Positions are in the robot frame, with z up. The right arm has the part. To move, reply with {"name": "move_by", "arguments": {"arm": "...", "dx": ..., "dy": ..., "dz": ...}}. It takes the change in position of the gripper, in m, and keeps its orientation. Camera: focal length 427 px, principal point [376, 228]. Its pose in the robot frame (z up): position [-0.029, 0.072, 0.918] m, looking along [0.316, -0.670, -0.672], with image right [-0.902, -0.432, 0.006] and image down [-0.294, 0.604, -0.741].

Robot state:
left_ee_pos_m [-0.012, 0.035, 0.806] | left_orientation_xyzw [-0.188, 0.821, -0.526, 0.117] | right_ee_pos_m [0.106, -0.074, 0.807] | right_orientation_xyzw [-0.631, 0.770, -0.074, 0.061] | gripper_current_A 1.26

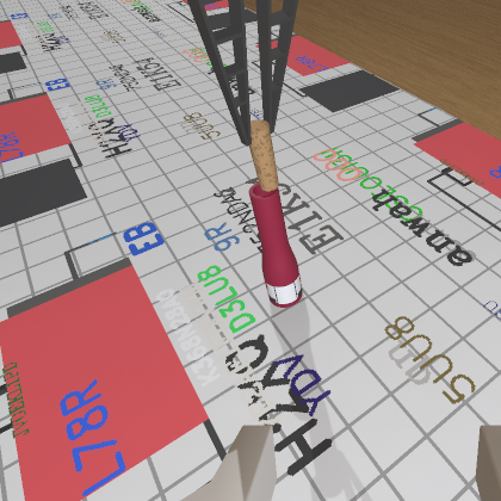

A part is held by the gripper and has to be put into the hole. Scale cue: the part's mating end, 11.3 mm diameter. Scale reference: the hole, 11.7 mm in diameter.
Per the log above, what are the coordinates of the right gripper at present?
[0.106, -0.074, 0.807]

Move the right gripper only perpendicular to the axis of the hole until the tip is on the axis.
{"name": "move_by", "arguments": {"arm": "right", "dx": 0.002, "dy": 0.003, "dz": 0.000}}

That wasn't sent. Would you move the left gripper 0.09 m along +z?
{"name": "move_by", "arguments": {"arm": "left", "dx": 0.000, "dy": 0.000, "dz": 0.090}}
